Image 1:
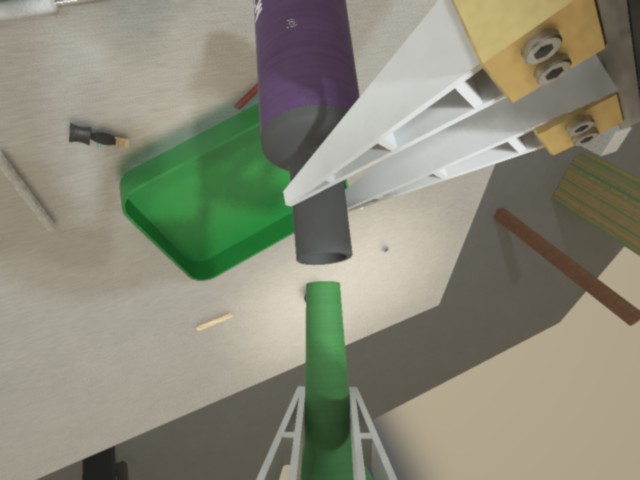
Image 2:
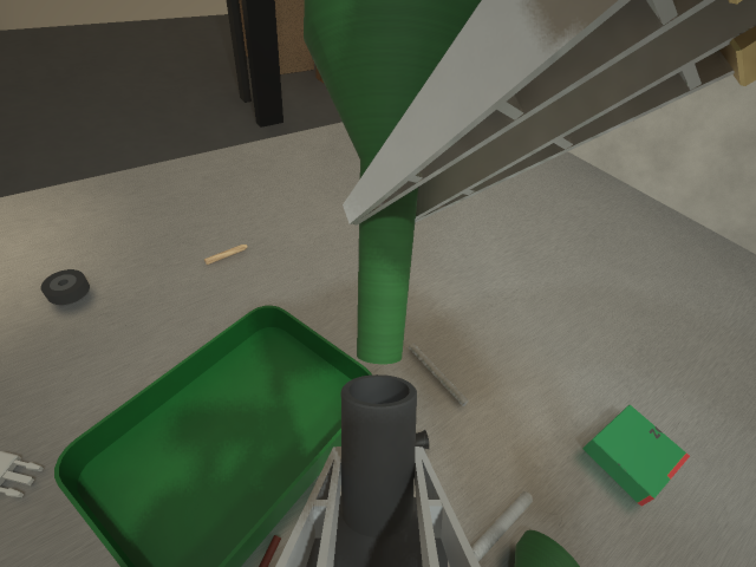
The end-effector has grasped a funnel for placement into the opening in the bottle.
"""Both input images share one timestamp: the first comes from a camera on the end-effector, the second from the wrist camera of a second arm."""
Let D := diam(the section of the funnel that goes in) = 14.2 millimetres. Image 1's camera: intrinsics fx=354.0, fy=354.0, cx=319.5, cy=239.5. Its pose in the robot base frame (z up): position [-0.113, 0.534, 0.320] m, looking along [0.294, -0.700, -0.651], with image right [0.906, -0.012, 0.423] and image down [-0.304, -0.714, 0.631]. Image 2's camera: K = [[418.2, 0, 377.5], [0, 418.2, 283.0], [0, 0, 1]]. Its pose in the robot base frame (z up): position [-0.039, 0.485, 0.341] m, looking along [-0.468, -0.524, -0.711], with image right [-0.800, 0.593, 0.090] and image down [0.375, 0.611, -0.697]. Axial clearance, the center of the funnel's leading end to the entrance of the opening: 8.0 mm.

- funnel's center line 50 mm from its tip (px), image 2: (391, 150)
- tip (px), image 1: (323, 283)
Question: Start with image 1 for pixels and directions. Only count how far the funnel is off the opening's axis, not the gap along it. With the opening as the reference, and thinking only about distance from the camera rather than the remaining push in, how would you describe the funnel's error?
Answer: Further from the camera than the target
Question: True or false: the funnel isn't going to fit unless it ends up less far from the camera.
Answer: True
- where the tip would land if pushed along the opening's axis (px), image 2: (378, 386)
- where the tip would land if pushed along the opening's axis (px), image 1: (320, 260)
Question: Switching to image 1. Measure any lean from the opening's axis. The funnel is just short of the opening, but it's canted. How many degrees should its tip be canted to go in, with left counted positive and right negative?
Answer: +3°
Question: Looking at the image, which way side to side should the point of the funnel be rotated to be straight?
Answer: Left
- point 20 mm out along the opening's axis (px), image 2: (380, 312)
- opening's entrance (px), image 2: (379, 389)
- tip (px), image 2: (379, 356)
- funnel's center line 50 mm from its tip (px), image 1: (328, 453)
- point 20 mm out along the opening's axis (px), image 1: (330, 320)
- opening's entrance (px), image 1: (324, 259)
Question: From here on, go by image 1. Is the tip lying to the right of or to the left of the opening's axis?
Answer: left
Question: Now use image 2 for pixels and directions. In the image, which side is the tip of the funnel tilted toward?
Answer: Left
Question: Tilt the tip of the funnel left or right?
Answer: Right
